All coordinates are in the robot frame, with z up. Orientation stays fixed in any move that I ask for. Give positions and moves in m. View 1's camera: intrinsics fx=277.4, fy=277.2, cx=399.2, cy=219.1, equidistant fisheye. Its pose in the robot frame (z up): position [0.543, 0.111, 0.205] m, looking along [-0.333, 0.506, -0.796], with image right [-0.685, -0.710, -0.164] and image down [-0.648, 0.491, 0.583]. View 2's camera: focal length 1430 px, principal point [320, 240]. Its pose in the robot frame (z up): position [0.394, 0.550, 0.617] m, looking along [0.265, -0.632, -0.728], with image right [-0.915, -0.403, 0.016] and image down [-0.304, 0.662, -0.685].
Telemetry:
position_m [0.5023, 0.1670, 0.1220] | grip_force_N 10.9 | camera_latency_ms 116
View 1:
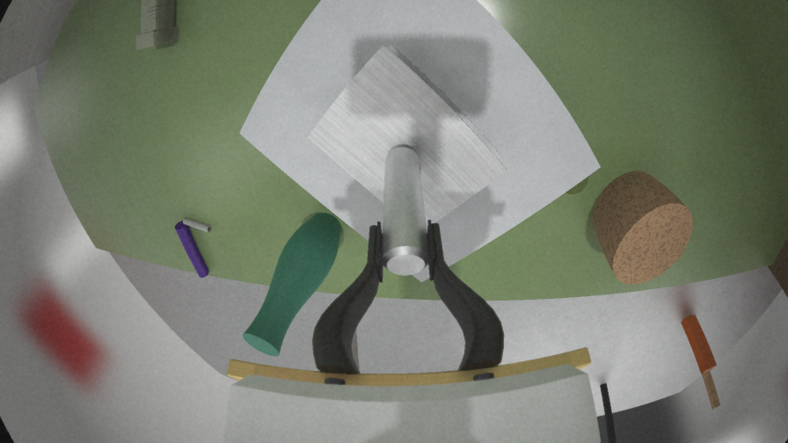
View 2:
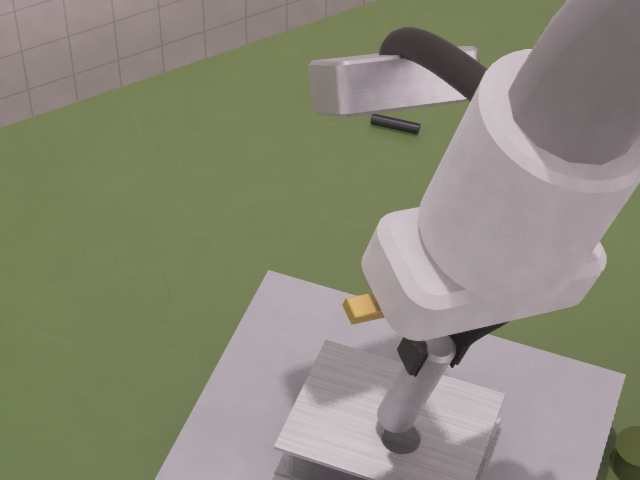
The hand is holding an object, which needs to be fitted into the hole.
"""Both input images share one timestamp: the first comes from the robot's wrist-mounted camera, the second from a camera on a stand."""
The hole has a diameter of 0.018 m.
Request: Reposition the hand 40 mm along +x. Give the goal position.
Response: [0.5423, 0.1670, 0.1220]
